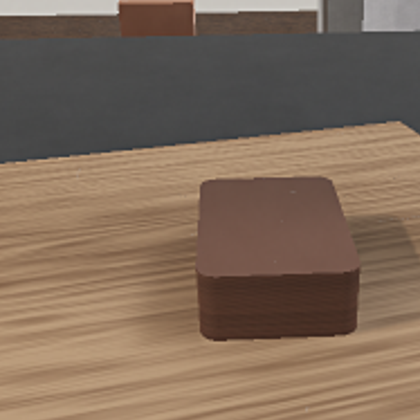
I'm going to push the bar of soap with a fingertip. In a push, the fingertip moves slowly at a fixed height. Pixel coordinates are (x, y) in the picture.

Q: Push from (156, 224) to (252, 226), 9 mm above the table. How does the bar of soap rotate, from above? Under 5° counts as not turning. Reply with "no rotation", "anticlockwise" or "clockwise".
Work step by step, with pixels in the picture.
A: In the picture, it goes mostly right.
The center of mass is at (272, 249). Projected to the push's height, it's at (272, 258).
The push's line passes above the center of mass.
Pushing right, above the center of mass, turns it clockwise.
Answer: clockwise
